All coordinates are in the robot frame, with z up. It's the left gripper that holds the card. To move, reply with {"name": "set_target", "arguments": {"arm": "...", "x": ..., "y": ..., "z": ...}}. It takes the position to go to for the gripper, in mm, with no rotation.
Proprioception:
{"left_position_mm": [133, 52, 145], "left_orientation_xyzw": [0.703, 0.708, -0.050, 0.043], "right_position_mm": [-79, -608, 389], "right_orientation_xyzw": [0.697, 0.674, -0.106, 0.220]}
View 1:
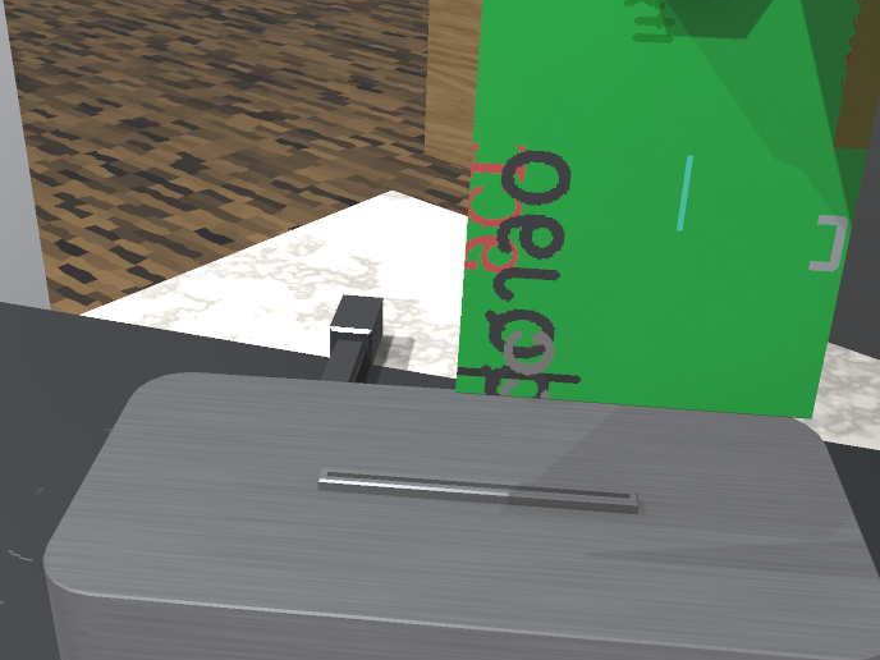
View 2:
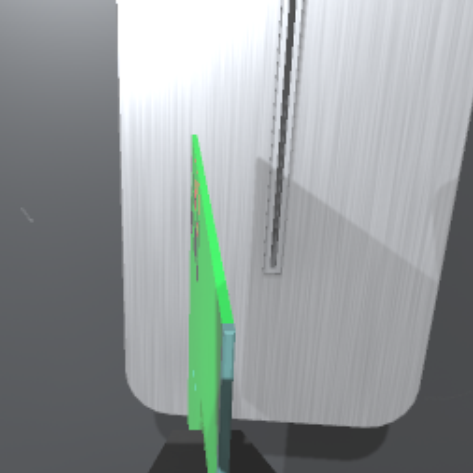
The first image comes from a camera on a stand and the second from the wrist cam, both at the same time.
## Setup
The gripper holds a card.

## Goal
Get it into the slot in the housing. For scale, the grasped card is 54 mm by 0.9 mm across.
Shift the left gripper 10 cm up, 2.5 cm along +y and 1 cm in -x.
{"name": "set_target", "arguments": {"arm": "left", "x": 123, "y": 77, "z": 245}}
